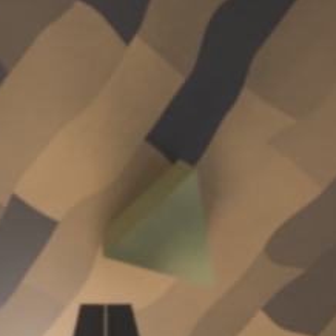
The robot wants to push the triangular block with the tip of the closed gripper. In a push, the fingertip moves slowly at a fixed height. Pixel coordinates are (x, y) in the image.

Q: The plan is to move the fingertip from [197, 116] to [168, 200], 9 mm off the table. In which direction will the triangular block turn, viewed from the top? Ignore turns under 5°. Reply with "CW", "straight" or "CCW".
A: straight
